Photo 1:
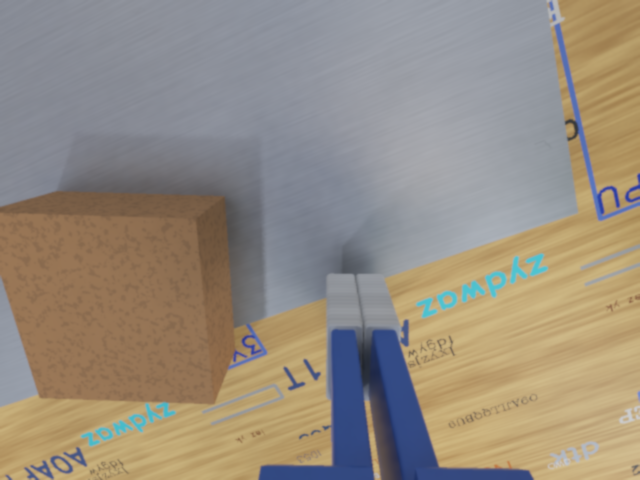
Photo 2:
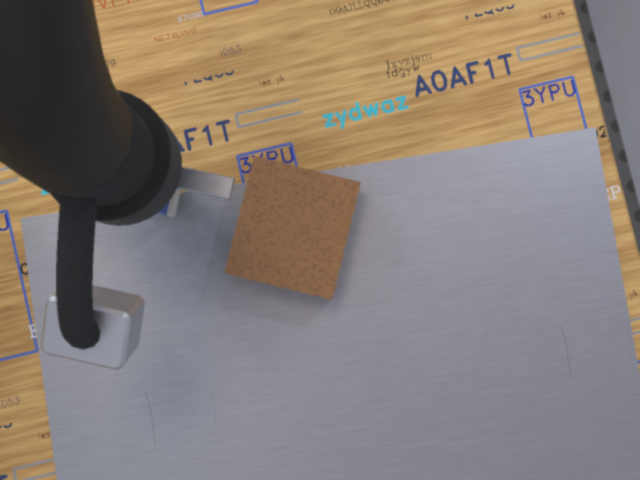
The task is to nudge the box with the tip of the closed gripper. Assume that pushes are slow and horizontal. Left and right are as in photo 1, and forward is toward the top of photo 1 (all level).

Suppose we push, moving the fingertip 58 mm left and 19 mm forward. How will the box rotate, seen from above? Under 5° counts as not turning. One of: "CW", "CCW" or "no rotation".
CCW

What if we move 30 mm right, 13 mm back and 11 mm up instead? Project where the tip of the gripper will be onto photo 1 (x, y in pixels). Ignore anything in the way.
(442, 355)

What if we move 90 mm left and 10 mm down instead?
(126, 290)

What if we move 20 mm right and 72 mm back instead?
(395, 450)
